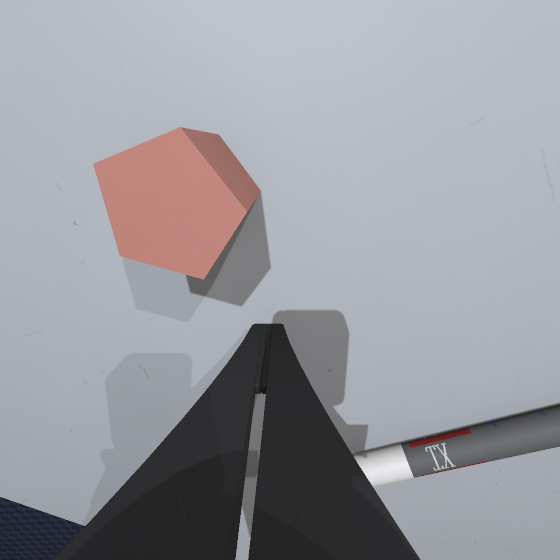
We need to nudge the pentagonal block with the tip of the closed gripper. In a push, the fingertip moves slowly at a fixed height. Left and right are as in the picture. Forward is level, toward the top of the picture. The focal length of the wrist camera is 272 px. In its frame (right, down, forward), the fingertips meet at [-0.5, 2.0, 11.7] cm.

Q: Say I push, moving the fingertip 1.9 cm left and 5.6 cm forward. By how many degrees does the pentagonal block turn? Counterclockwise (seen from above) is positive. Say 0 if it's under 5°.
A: 0
